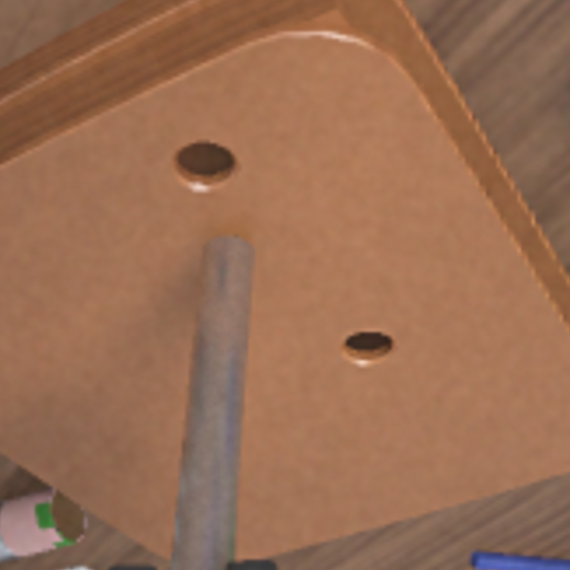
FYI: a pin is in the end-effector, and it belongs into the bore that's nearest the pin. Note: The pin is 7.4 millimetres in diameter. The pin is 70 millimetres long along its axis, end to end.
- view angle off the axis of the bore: 45 deg
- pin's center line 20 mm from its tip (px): x=218, y=369
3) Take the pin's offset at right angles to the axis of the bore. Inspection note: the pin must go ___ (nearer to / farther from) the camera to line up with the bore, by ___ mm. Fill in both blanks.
Nearer to, 14.5 mm
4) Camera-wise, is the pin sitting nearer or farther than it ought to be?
farther
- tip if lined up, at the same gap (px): x=204, y=173
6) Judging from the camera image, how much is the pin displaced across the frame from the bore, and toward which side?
3.9 mm toward the right
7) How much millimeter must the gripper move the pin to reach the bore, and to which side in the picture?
3.9 mm to the left
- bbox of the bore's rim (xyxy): [175, 145, 234, 188]
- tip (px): x=229, y=249
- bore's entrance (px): x=204, y=167
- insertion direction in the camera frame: [-0.05, -0.79, 0.61]
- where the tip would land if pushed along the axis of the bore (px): x=229, y=243
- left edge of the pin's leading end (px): x=207, y=247
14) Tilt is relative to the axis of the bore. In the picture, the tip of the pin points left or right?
right
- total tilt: 3 deg
